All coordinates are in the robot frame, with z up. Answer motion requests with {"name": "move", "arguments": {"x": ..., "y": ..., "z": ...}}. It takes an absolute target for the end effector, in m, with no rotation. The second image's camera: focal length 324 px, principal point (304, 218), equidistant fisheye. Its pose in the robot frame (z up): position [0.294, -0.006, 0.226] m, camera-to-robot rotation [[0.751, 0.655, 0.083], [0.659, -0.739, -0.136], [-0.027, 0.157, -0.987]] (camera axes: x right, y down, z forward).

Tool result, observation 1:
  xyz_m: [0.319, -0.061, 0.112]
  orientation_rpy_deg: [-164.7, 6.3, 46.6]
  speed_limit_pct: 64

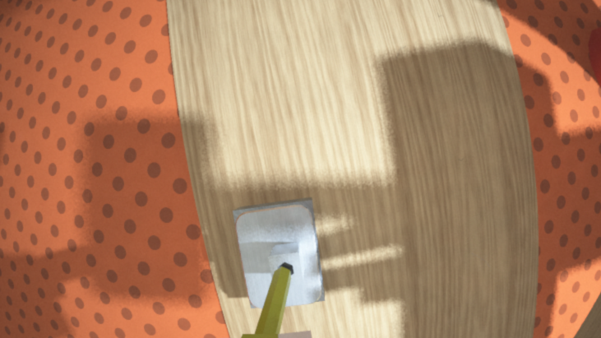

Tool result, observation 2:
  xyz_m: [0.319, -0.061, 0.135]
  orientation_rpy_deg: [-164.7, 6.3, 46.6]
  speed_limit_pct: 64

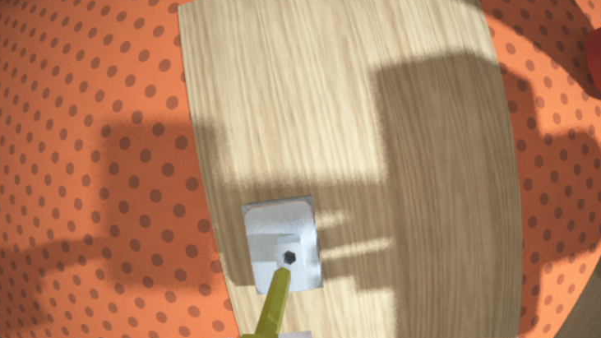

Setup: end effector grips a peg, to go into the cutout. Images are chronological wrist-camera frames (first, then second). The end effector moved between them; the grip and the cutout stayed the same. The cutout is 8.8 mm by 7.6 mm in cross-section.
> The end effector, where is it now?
[0.319, -0.061, 0.135]
